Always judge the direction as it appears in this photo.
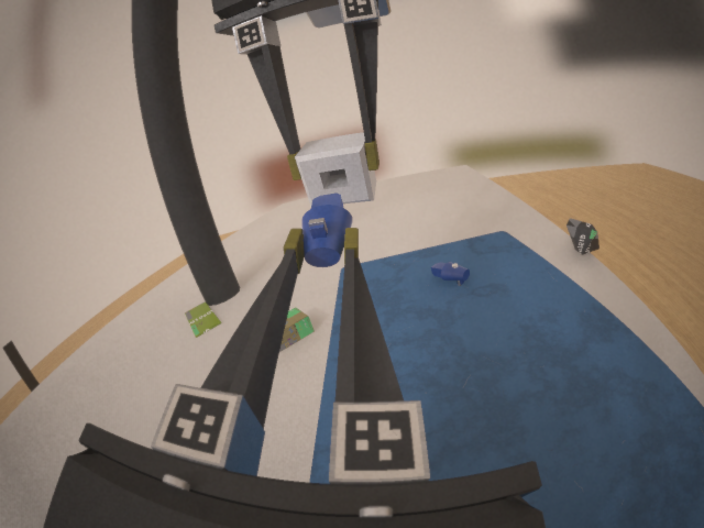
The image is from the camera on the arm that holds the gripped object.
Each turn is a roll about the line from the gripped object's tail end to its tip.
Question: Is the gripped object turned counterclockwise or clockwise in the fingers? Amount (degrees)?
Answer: 9.4 degrees counterclockwise

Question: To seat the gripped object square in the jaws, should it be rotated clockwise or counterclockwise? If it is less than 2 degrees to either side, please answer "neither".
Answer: clockwise
